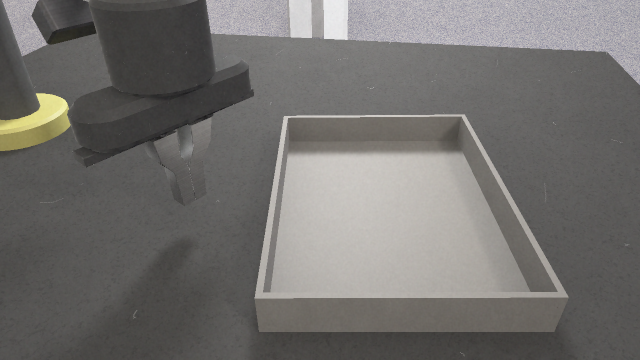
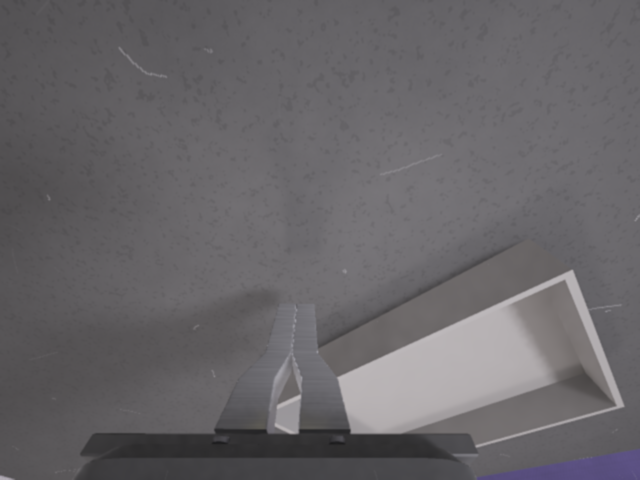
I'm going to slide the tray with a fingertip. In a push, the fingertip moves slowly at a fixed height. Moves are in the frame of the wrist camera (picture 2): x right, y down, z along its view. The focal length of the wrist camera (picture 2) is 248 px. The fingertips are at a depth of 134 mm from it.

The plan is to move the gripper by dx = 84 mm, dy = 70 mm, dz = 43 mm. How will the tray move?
It slides along with almost no turn.

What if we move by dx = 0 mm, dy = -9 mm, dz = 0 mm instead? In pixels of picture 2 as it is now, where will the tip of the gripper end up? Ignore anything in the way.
[296, 294]

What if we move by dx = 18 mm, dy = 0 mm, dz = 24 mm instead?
[328, 301]

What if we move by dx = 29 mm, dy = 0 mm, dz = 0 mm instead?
[349, 312]
